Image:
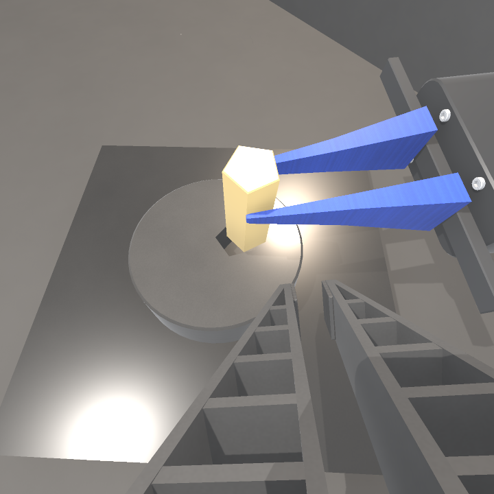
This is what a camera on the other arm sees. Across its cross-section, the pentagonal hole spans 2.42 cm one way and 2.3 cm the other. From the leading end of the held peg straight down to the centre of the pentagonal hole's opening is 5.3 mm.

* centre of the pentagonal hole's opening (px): (237, 237)
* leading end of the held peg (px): (247, 233)
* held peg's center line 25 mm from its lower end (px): (248, 213)
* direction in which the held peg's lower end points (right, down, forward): [-0.03, 0.36, 0.93]
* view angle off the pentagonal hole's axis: 32 degrees
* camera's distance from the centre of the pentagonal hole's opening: 17.9 cm
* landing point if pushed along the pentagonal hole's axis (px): (247, 238)
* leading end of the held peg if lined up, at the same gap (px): (237, 232)
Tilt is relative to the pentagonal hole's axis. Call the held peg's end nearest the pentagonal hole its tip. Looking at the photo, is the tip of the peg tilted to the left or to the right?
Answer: To the left.
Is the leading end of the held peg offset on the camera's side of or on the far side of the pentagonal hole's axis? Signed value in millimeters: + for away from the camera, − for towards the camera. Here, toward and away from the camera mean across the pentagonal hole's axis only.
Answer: -1
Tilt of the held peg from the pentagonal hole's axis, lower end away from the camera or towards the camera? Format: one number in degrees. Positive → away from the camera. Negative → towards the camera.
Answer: +9
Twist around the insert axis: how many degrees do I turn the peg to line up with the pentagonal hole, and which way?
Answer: 12°, clockwise
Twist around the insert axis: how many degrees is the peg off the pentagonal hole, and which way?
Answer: 12°, counterclockwise
